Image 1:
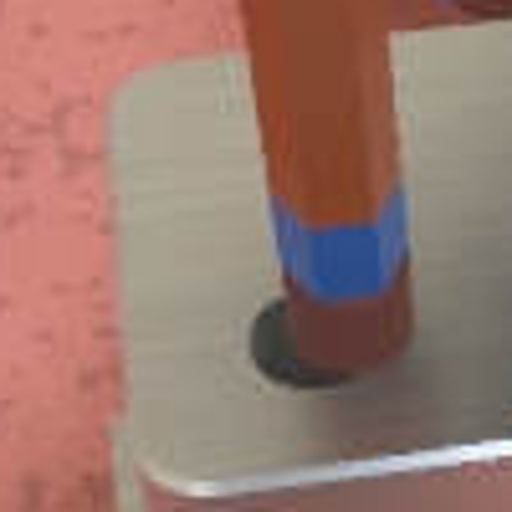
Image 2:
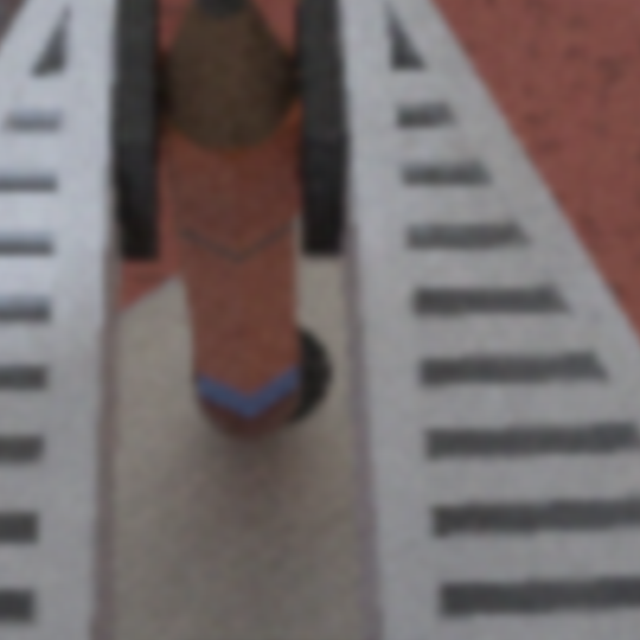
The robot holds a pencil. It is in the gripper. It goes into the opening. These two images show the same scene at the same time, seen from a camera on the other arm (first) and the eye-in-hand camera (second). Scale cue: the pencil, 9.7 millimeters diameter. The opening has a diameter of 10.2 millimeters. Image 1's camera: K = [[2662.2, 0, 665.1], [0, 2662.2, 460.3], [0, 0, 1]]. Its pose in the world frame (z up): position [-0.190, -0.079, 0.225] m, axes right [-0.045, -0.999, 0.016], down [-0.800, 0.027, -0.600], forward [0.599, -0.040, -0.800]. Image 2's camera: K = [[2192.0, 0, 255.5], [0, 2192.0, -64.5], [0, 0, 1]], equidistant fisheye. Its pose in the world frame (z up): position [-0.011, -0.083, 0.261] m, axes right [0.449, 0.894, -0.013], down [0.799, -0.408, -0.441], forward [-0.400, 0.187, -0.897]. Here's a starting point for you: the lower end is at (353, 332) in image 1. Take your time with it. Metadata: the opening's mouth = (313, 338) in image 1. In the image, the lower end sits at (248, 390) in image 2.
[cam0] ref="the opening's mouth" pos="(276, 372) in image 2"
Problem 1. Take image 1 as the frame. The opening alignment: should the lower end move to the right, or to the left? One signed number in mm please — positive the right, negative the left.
-3.1

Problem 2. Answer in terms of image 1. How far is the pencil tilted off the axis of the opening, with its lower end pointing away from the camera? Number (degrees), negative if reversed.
0

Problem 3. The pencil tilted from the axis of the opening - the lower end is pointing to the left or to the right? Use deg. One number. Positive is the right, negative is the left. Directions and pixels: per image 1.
0
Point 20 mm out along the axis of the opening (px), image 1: (288, 160)
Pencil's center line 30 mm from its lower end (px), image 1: (319, 53)
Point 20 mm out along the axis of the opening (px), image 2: (275, 312)
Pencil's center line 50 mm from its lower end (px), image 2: (236, 214)
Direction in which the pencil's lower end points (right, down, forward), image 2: [0.01, 0.44, 0.90]
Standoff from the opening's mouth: 0.2 mm
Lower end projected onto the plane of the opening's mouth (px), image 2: (248, 390)
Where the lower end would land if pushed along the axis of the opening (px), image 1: (353, 334)

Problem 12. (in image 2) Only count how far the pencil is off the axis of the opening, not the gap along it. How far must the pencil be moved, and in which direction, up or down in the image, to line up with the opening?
1.7 mm up

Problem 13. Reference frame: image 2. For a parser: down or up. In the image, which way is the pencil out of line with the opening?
down
